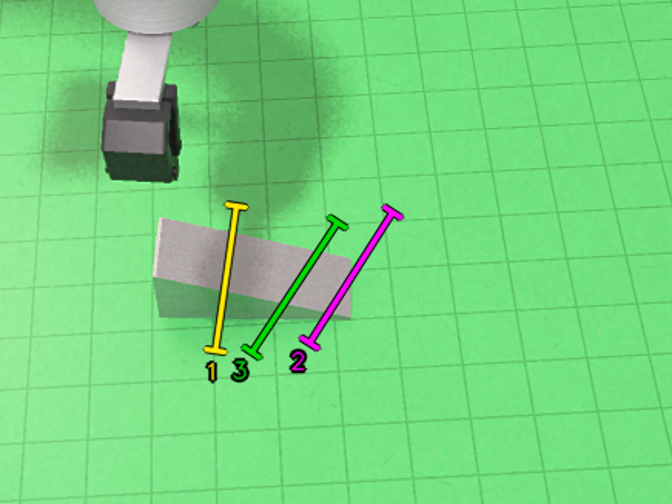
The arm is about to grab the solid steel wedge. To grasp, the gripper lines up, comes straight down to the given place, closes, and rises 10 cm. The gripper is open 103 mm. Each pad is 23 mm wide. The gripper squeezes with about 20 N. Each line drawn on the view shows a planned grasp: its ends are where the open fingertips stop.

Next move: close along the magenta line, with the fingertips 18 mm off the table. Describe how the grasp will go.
The fingers miss it, and close on air.
